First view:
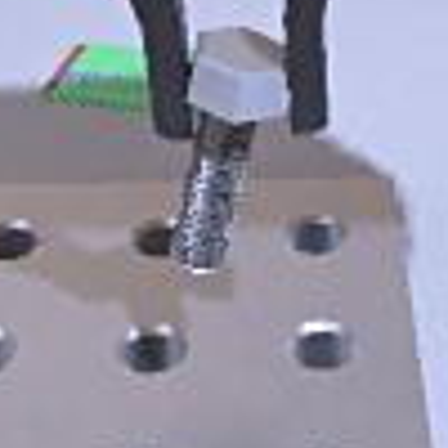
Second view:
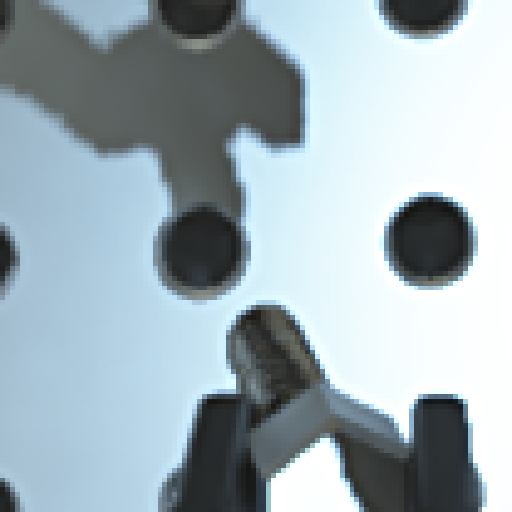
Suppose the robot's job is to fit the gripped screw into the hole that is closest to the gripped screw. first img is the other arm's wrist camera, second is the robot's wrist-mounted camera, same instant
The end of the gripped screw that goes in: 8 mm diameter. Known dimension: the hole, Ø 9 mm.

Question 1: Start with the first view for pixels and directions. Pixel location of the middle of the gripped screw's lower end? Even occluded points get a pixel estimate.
(197, 256)
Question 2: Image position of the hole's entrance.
(151, 348)
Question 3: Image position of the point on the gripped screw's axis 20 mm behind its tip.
(223, 141)
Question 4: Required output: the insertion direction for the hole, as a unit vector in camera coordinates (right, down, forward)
[0.02, 0.89, 0.46]
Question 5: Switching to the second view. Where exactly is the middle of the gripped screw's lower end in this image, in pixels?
(263, 341)
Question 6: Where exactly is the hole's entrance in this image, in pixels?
(201, 251)
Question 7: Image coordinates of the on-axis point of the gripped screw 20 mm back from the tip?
(302, 429)
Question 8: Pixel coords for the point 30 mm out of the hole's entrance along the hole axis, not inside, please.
(172, 363)
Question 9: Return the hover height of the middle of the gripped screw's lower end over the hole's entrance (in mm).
19.1
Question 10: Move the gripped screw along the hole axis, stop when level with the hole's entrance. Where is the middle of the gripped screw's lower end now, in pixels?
(271, 272)
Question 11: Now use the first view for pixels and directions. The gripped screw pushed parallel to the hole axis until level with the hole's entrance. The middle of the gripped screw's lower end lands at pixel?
(202, 359)
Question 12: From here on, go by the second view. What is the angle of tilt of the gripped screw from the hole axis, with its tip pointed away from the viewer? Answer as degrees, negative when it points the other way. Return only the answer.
+2
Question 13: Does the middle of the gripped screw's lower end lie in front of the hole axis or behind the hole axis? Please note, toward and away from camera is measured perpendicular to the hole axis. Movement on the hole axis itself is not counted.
Behind
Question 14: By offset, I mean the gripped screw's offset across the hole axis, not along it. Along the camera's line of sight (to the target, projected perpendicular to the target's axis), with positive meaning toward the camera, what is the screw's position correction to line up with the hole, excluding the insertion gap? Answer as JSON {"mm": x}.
{"mm": 0.9}
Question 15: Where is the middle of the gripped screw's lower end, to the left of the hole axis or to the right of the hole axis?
Right
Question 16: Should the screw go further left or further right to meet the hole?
left
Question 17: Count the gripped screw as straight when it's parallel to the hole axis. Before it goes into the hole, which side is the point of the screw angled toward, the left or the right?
It's angled toward the left.
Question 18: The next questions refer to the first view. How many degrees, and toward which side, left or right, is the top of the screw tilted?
13 degrees, right
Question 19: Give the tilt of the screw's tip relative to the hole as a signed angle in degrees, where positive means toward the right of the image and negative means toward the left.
-13°
